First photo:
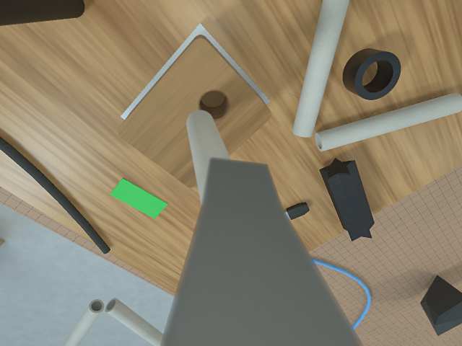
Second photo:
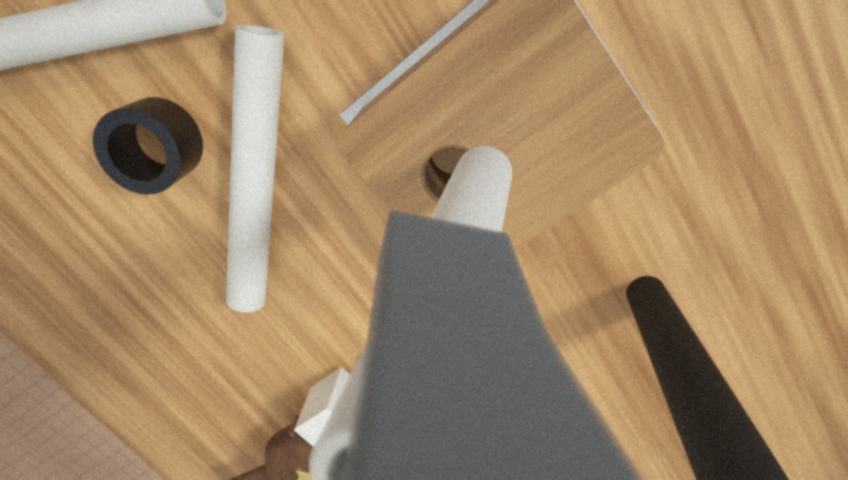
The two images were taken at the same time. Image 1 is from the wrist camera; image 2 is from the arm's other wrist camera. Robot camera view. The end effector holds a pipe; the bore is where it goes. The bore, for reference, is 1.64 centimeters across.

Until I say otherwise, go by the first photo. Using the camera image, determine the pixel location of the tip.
(200,123)

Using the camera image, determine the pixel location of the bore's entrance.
(214,105)

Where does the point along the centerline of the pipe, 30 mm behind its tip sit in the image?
(207,147)

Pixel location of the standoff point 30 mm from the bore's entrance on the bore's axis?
(216,124)

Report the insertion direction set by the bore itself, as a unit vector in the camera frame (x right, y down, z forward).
[-0.09, -0.51, 0.86]

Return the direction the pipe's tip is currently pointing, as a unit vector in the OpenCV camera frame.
[-0.21, -0.51, 0.83]

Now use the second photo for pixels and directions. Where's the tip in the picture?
(484,173)

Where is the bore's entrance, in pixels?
(452,176)

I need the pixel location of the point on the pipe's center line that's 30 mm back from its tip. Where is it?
(469,216)

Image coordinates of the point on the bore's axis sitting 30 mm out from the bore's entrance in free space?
(447,219)

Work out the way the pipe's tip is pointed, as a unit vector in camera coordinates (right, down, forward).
[0.20, -0.42, 0.89]

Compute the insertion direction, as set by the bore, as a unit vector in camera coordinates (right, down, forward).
[0.09, -0.45, 0.89]

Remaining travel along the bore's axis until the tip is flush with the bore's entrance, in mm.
11.5 mm

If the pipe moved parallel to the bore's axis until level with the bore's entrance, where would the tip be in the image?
(483,159)

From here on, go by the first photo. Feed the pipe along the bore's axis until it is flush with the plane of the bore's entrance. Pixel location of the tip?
(200,116)

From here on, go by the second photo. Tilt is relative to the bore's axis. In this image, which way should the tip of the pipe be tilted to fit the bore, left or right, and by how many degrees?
Left, 7 degrees

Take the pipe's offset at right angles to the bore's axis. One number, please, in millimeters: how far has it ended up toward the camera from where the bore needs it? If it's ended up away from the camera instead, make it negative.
+5.3 mm

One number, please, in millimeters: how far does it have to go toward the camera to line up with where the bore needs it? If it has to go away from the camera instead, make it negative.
-5.3 mm

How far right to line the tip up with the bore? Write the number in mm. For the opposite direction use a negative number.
-8.5

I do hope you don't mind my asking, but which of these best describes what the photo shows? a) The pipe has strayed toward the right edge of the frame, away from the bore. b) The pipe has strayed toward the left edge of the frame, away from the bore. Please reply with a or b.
a

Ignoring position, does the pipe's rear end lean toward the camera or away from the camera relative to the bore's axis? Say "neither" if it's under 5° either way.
neither
